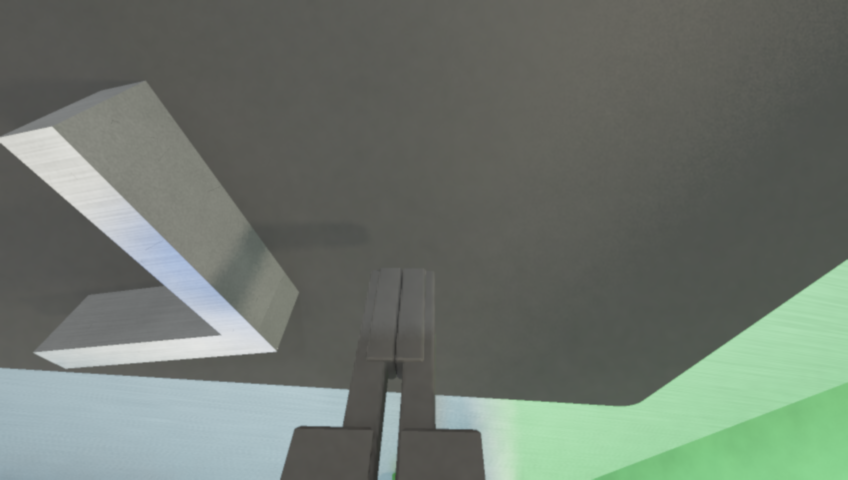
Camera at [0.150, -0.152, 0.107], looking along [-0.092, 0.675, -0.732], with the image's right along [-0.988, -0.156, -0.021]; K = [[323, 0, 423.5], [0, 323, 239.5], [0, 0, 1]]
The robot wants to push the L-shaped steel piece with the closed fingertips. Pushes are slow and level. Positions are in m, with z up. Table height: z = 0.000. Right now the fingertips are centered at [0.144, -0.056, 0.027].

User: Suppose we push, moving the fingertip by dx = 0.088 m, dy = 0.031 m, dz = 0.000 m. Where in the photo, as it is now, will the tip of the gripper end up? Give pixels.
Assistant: [189, 301]

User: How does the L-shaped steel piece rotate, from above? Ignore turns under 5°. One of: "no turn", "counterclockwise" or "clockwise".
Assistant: no turn

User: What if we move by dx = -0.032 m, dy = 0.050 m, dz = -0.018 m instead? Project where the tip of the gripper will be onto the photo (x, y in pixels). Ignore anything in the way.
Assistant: [453, 320]

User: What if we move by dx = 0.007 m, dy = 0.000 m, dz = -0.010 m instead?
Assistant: [387, 258]
